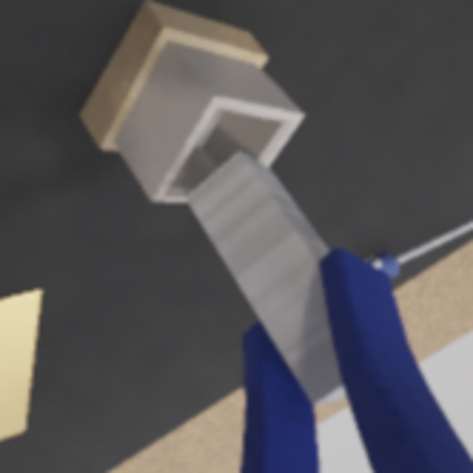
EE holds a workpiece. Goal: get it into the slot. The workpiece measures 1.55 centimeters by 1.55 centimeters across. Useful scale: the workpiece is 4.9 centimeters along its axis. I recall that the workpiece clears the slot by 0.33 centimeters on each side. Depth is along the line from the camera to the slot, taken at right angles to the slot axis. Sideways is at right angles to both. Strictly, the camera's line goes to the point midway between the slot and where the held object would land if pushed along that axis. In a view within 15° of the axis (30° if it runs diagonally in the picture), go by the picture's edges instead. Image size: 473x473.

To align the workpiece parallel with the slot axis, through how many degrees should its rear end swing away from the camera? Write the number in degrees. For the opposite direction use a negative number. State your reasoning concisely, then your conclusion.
Tip at (228, 182)
30 mm back along its center line: (304, 294)
If it were straight, that would be at (307, 285)
The difference has a component of 7.0 px away from the camera
At about 1.96 px/mm, that's 7.0 / 1.96 = 3.6 mm
Its rear end leans asin(3.6 / 30) = 7° that way, so its tip points towards the camera
Final answer: -7
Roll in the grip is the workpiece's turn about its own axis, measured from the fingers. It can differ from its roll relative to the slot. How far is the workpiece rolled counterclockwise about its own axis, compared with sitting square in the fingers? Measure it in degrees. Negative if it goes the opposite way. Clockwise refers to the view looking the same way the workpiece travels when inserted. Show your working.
Across its tip, its midline runs from (203, 204) to (255, 159)
Square in the fingers, that would run from (209, 205) to (249, 158)
So it's rolled about 19° clockwise
Final answer: -19
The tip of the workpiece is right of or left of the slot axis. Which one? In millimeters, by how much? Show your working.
Tip at (228, 182), slot at (230, 157)
Gap along the axis ≈ 6.4 mm
Pushed straight in, it lands at (214, 163)
Its miss has a component of 16.0 px left
Scale that way ≈ 4.42 px/mm
Offset = 16.0 / 4.42 = 3.6 mm
Final answer: left, 3.6 mm
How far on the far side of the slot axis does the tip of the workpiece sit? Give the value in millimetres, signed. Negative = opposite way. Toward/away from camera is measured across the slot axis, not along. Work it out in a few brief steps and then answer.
Tip at (228, 182), slot at (230, 157)
Gap along the axis ≈ 6.4 mm
Pushed straight in, it lands at (214, 163)
Its miss has a component of 5.1 px towards the camera
Scale that way ≈ 2.57 px/mm
Offset = 5.1 / 2.57 = 2.0 mm
Final answer: -2.0
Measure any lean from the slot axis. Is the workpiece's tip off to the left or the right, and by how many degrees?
The right, 3°
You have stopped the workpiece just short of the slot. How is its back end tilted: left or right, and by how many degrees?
Left, 3°
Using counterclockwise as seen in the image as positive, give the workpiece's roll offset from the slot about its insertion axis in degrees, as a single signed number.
-19
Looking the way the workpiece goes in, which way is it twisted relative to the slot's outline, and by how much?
Clockwise, 19°
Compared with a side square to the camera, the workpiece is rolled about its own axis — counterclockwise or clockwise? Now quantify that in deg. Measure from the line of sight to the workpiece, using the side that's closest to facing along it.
counterclockwise, 15 degrees
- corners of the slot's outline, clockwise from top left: (219, 112), (287, 125), (239, 195), (170, 191)
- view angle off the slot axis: 55 degrees
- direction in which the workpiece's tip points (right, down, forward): [-0.47, -0.75, 0.46]
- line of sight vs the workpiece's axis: 63 degrees
